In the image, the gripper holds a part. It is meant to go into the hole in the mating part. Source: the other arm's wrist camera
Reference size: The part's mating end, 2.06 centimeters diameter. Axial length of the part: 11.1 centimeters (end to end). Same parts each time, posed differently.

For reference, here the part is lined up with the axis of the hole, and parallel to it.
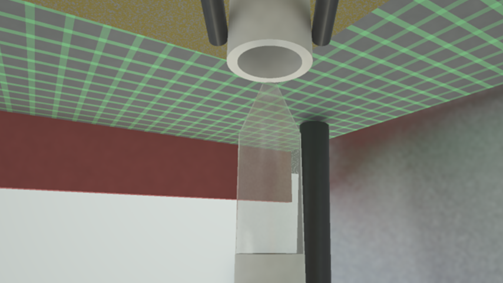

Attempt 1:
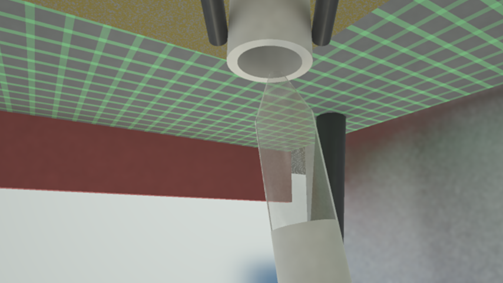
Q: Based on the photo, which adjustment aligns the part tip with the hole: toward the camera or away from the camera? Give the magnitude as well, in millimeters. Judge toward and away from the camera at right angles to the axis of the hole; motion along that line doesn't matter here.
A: 5.1 mm toward
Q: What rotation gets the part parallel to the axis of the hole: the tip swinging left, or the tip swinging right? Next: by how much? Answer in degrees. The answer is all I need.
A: 9° right
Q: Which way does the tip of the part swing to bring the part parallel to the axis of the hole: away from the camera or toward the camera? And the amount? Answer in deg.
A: 5° toward
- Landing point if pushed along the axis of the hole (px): (275, 70)

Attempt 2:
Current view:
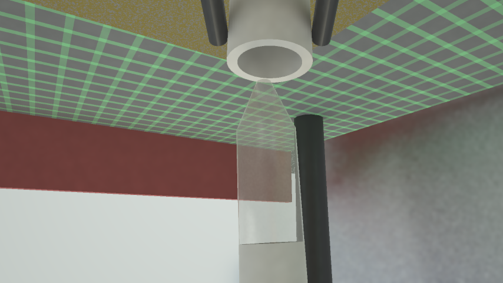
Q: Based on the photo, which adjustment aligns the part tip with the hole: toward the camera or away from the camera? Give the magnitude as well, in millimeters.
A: 3.7 mm toward
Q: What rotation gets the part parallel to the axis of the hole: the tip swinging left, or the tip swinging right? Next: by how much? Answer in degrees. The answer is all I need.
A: 3° right
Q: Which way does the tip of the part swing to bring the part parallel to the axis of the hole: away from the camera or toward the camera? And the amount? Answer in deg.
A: 1° away
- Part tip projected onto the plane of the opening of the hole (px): (263, 68)

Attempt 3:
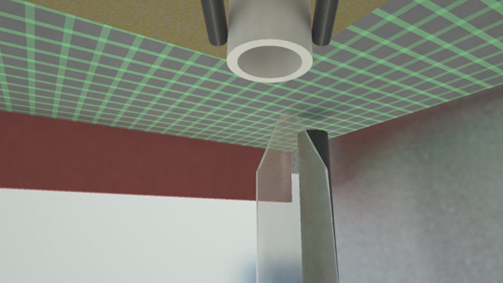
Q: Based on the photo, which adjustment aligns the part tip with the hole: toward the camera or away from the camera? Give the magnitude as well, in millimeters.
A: 8.3 mm away
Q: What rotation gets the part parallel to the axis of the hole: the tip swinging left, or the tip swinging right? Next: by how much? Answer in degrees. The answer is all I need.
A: 1° right
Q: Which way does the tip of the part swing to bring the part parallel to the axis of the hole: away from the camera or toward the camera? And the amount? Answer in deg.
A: 6° toward
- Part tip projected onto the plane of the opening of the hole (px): (287, 50)

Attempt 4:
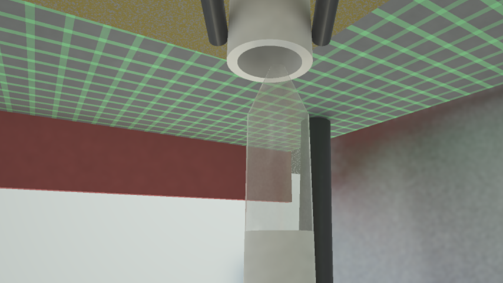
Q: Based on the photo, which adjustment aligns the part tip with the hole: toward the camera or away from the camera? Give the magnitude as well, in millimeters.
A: 1.2 mm away
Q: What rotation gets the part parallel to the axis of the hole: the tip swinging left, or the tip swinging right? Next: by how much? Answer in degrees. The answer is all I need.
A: 0°
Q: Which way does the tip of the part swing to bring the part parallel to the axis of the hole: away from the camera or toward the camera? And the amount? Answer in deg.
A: 0°
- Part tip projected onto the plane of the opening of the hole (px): (277, 61)

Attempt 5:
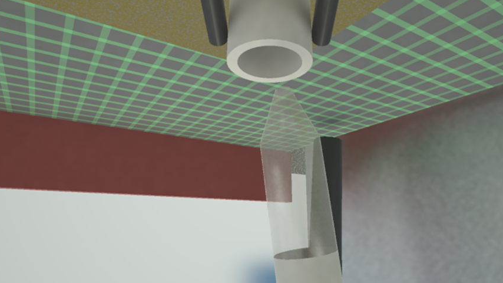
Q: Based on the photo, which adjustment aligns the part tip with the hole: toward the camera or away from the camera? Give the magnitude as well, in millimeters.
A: 1.8 mm toward
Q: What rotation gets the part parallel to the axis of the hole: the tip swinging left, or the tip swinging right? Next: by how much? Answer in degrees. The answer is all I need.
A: 7° right
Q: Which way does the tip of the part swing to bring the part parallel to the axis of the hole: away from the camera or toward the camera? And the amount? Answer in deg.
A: 7° away
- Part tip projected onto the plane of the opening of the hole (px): (282, 65)
